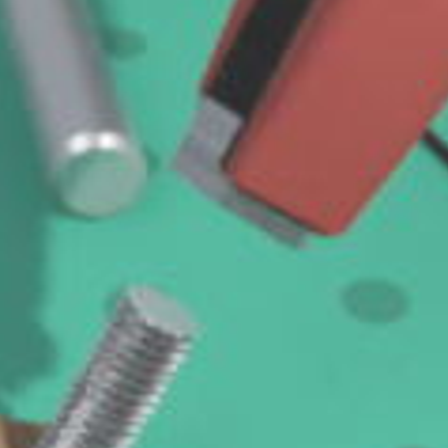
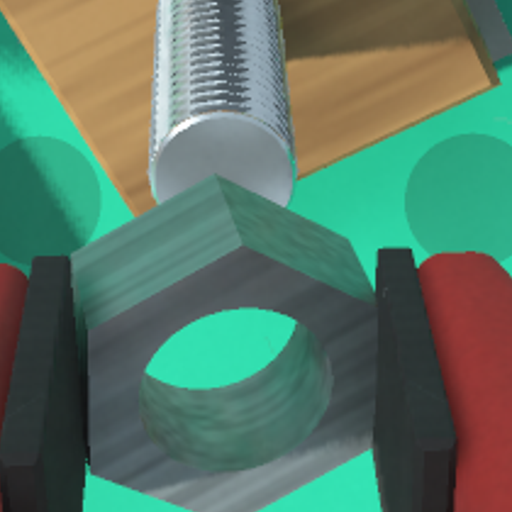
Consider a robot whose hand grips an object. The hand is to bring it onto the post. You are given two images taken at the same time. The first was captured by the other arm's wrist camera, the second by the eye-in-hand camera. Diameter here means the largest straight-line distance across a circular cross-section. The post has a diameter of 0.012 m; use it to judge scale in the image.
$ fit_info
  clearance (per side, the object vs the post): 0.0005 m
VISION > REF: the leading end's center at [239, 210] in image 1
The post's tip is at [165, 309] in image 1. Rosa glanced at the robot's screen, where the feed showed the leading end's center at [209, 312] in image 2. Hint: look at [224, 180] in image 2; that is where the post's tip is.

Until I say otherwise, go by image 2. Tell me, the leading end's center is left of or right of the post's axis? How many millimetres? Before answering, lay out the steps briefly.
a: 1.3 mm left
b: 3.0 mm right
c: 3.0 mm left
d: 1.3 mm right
Leading end at [209, 312], post at [224, 180]
Gap along the axis ≈ 17.7 mm
Pushed straight on, it lands at [208, 197]
Its miss has a component of 16.3 px left
Scale that way ≈ 12.71 px/mm
Offset = 16.3 / 12.71 = 1.3 mm
So: a
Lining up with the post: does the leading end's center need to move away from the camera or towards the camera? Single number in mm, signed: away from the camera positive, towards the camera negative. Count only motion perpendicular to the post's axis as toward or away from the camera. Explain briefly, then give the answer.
Image 2: leading end at [209, 312], post at [224, 180]
Image 1: leading end at [239, 210], post at [165, 309]
Let g be the gap along the axis, d the offset away from image 2's camera, and s the offset to the right in image 2
s ≈ -1.3 mm
In image 2 it looks 9.3 mm out along the axis: 0.45 g + 0.89 d + 0.01 s = 9.3
In image 1 it looks 16.5 mm out along the axis: 0.94 g + 0.1 d + 0.32 s = 16.5
Solving: g = 17.8 mm, d = 1.4 mm
So: -1.4
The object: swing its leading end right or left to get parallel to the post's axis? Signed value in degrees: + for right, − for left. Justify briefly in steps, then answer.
Leading end at [209, 312]
10 mm back along its center line: [236, 391]
If it were straight, that would be at [211, 391]
The difference has a component of 25.4 px right
At about 15.32 px/mm, that's 25.4 / 15.32 = 1.7 mm
Its rear end leans asin(1.7 / 10) = 10° that way, so its leading end points left
So: 10
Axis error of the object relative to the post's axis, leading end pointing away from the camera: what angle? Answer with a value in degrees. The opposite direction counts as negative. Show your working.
Leading end at [209, 312]
10 mm back along its center line: [236, 391]
If it were straight, that would be at [211, 391]
The difference has a component of 1.2 px away from the camera
At about 12.63 px/mm, that's 1.2 / 12.63 = 0.1 mm
Its rear end leans asin(0.1 / 10) = 1° that way, so its leading end points towards the camera
So: -1
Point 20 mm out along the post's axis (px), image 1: [237, 187]
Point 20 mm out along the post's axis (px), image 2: [228, 311]
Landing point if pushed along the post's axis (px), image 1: [174, 317]
